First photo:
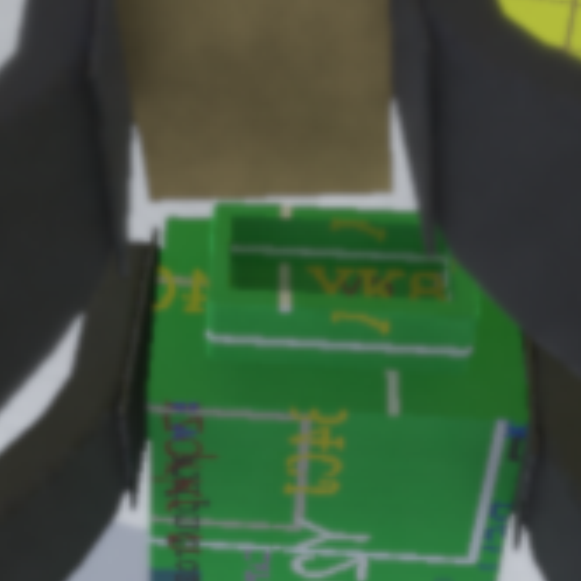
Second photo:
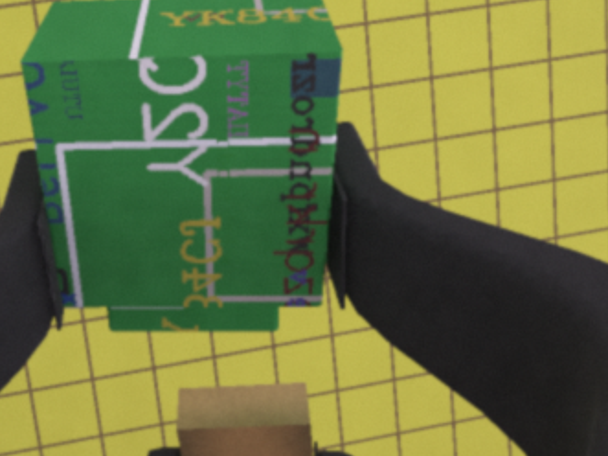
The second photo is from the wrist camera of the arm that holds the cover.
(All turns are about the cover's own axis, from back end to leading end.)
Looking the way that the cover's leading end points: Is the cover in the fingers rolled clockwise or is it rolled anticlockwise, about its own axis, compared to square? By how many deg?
4° clockwise
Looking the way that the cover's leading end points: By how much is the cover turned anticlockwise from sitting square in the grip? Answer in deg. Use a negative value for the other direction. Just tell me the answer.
-4
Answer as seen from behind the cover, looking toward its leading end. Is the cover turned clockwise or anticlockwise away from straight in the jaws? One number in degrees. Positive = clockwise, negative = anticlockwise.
+4
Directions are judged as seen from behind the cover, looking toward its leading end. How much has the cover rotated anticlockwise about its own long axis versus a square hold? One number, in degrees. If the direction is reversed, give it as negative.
-4
